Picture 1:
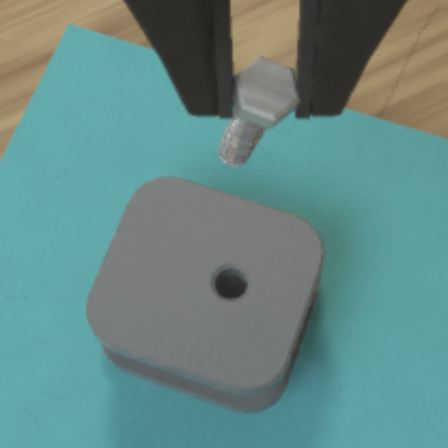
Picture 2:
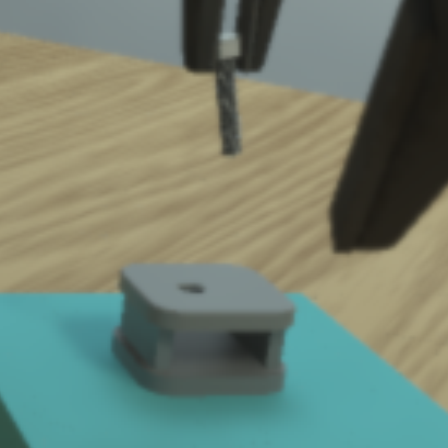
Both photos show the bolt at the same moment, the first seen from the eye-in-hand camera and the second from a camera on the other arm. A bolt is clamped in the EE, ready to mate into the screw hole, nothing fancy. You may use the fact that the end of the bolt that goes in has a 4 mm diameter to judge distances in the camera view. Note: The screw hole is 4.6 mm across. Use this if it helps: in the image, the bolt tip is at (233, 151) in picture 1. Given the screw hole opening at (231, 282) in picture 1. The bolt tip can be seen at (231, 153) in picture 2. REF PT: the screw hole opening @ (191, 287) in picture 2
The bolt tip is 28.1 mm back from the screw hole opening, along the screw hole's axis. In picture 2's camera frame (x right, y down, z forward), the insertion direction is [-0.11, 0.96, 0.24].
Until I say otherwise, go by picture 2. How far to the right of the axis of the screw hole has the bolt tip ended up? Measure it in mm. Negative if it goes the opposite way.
4

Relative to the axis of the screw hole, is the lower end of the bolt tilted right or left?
Right

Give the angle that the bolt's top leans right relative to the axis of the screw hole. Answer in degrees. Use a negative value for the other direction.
-13

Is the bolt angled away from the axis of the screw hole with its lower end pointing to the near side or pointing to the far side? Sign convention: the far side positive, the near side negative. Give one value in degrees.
2

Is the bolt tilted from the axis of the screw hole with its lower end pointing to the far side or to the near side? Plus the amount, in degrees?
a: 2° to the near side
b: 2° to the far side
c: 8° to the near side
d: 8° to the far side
b

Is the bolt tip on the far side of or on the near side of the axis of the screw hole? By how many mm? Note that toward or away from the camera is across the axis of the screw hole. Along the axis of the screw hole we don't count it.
6 mm to the near side

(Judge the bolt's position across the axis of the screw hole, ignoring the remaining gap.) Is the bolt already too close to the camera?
Yes
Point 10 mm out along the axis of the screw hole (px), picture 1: (228, 258)
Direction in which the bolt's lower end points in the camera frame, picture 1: [-0.22, 0.39, 0.89]
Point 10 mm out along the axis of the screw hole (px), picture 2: (198, 237)
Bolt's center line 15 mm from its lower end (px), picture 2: (224, 71)
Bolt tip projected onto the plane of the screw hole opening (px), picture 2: (211, 300)
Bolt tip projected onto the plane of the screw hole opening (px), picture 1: (238, 234)

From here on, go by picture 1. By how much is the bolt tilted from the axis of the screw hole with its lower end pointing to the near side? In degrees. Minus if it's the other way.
-8

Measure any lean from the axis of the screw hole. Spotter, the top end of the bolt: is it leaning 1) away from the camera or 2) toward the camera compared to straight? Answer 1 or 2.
2

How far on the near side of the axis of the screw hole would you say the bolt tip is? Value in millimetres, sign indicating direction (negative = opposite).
-7

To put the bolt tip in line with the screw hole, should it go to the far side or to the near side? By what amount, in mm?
7 mm to the near side
